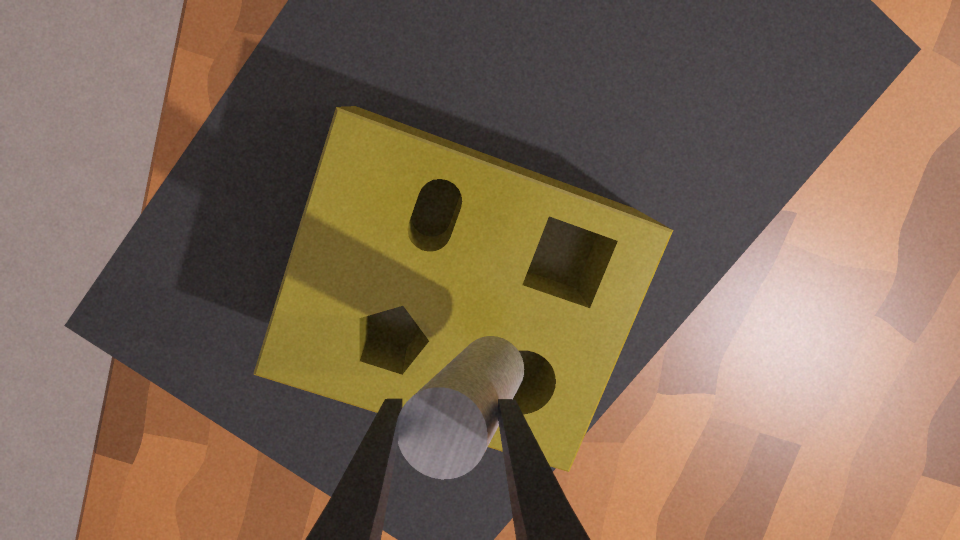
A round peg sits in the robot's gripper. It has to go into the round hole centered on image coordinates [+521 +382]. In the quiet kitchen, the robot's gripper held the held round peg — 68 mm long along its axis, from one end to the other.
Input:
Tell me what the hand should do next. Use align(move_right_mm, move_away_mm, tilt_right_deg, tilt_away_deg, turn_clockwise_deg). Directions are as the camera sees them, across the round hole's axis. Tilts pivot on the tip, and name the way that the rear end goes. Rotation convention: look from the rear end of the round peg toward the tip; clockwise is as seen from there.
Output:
align(8.8, 18.8, 11, 12, 0)
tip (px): (491, 368)
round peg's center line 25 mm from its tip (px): (477, 386)
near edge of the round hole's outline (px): (514, 351)
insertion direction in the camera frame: [-0.05, -0.24, 0.97]
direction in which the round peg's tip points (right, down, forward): [0.18, -0.07, 0.98]
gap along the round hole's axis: 26.3 mm
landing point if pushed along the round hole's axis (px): (486, 340)
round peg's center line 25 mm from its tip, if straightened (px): (497, 401)
